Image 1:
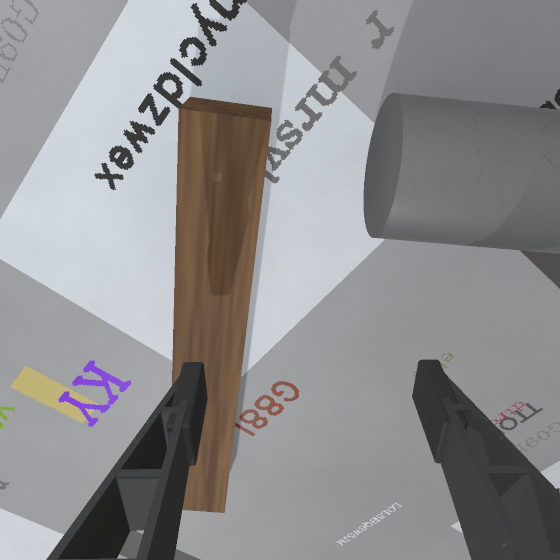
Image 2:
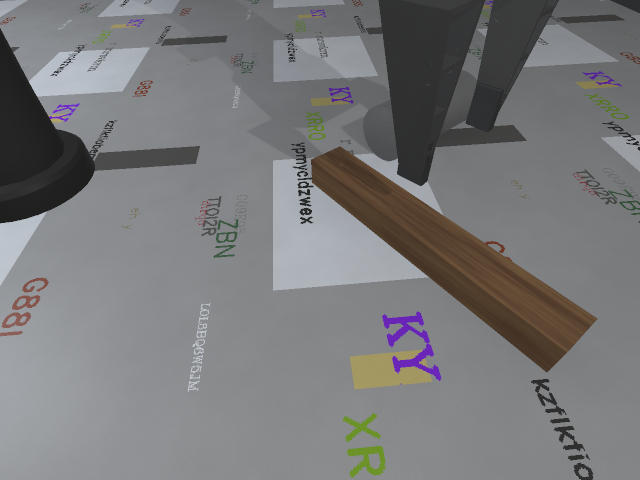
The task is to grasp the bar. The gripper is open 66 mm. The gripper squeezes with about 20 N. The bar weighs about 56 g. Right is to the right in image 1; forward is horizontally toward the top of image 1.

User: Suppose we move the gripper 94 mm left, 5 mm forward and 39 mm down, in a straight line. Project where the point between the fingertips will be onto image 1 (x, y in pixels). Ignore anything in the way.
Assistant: (57, 300)

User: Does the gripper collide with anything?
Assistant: Yes.

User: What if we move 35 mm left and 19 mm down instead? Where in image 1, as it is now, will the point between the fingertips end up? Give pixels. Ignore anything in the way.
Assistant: (207, 343)

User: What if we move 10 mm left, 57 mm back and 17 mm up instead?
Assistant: (280, 540)
